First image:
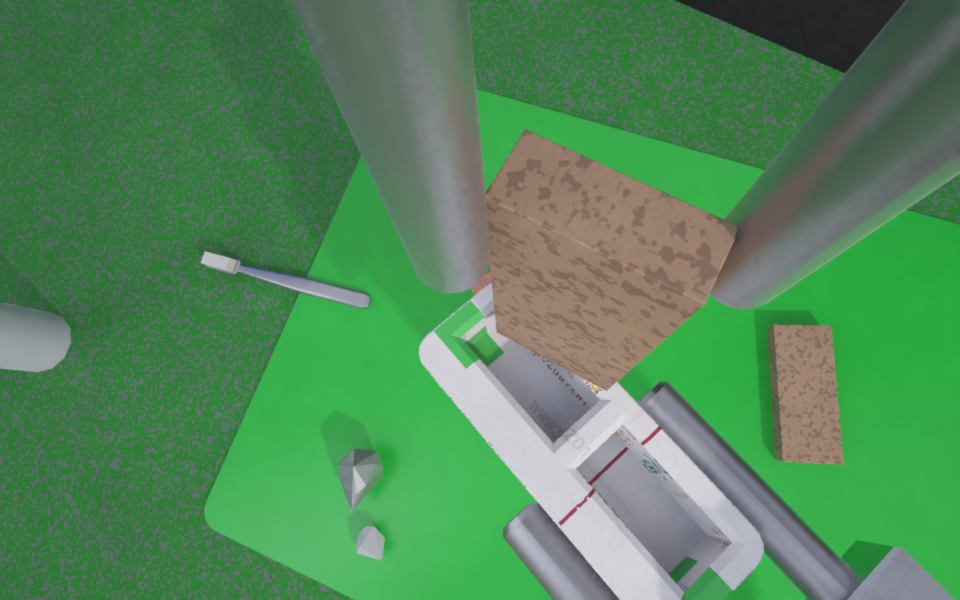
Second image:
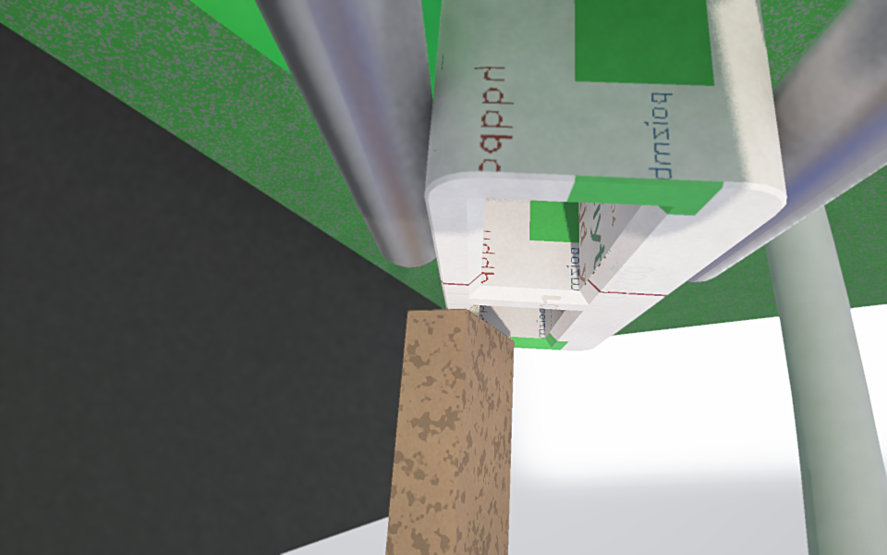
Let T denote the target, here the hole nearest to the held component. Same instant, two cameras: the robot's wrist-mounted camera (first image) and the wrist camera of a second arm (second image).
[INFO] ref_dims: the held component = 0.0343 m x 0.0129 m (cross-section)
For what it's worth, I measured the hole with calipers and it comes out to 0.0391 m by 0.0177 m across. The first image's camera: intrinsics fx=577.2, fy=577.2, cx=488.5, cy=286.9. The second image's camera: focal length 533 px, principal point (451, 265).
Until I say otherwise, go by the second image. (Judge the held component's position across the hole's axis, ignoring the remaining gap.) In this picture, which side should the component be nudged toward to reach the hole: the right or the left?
It should be nudged toward the right.
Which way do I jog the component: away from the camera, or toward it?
away
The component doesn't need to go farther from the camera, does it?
Yes, it does.
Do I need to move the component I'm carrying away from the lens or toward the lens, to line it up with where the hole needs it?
I need to move it away from the lens.
